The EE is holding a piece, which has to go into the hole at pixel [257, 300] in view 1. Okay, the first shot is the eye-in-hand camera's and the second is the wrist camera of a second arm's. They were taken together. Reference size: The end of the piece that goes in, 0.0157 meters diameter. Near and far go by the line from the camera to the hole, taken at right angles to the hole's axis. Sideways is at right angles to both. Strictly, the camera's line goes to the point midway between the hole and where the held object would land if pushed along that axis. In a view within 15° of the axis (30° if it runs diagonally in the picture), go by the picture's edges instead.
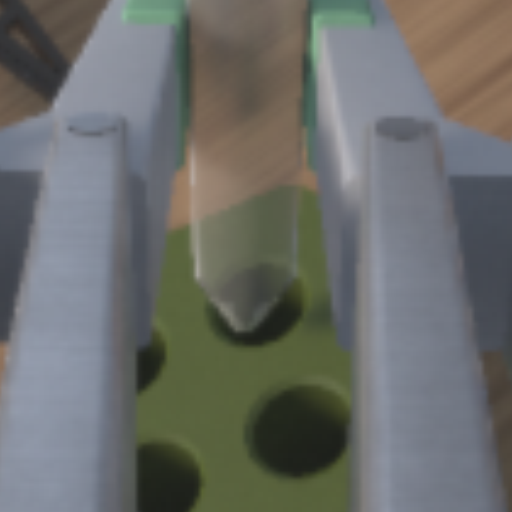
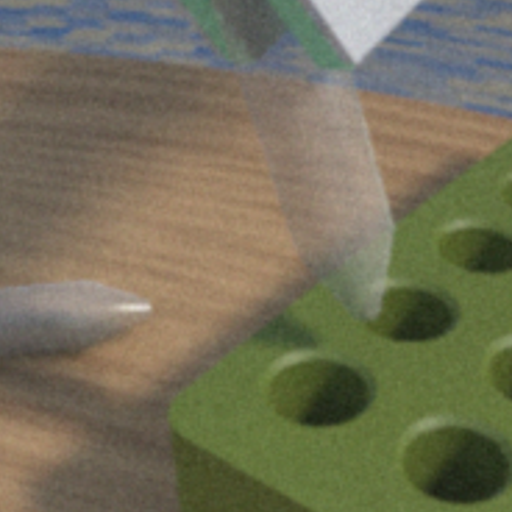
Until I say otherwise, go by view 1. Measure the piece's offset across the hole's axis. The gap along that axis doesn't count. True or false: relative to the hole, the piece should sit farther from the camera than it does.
True
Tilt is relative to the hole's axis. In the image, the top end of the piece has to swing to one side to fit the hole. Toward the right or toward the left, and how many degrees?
Toward the left, 19°
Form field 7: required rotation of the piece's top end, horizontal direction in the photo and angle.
Left, 19°
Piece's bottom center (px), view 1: (244, 322)
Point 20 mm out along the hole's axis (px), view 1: (222, 238)
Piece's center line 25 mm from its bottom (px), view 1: (245, 220)
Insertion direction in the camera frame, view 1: [0.26, 0.64, 0.72]
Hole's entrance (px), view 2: (318, 386)
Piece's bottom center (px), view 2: (366, 314)
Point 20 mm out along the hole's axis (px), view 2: (320, 288)
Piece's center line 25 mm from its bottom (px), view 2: (325, 175)
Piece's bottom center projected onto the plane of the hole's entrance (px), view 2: (364, 360)
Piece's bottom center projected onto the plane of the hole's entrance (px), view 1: (261, 350)
